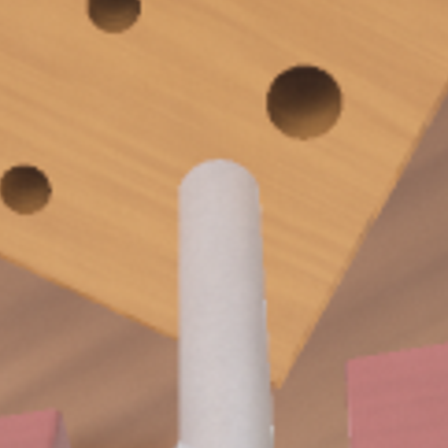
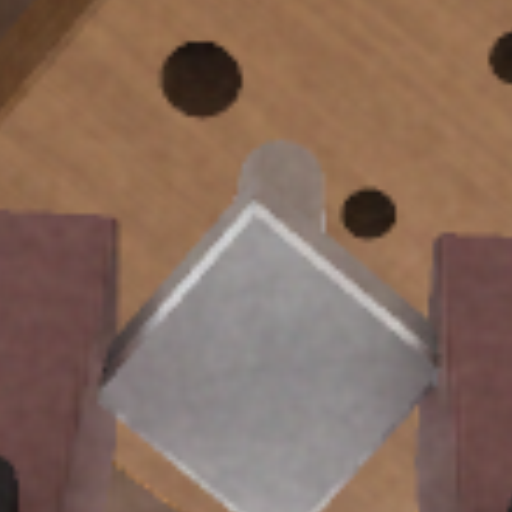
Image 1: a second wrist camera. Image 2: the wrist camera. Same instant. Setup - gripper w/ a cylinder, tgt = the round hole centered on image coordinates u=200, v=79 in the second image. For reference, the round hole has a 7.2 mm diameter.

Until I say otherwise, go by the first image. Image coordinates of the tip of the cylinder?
[219, 195]

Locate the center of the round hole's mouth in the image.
[304, 102]

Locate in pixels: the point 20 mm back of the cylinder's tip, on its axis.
[222, 327]

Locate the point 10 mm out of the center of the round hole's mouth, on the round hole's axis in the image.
[305, 135]

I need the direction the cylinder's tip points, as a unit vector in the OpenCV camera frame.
[-0.02, -0.63, 0.78]

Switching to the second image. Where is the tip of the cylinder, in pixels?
[281, 182]

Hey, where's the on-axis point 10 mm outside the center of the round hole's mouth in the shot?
[194, 121]

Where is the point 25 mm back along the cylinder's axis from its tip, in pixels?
[276, 256]

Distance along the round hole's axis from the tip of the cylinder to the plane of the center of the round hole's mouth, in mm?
22.3 mm

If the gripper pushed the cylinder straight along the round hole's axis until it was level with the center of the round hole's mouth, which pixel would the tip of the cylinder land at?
[286, 83]

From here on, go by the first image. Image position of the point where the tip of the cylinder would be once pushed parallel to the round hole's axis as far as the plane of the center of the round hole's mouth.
[225, 117]

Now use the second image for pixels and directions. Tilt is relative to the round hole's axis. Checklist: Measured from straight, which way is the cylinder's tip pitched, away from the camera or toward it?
The tip is pitched 11° away from the camera.

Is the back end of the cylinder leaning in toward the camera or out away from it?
toward

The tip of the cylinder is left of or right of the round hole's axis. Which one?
Right

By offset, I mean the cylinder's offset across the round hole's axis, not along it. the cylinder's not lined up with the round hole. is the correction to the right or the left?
to the left
